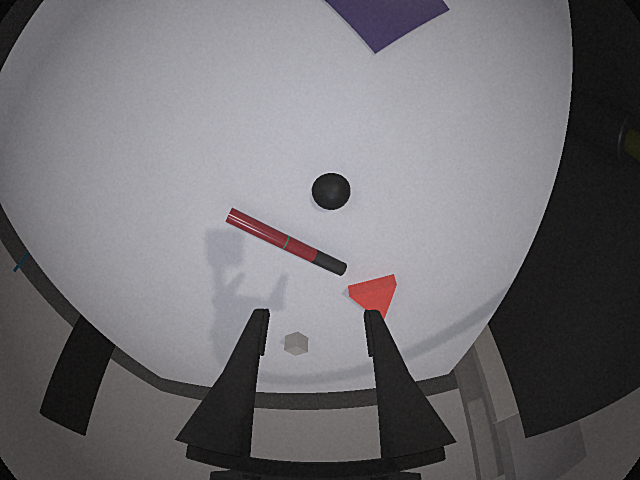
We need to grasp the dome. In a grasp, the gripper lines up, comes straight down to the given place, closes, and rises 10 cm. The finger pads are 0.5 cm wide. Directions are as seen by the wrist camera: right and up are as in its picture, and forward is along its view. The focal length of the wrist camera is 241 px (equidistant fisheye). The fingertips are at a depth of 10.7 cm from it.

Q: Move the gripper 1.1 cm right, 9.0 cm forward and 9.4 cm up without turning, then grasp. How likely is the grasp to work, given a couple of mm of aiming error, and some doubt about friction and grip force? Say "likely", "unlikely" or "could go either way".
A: unlikely
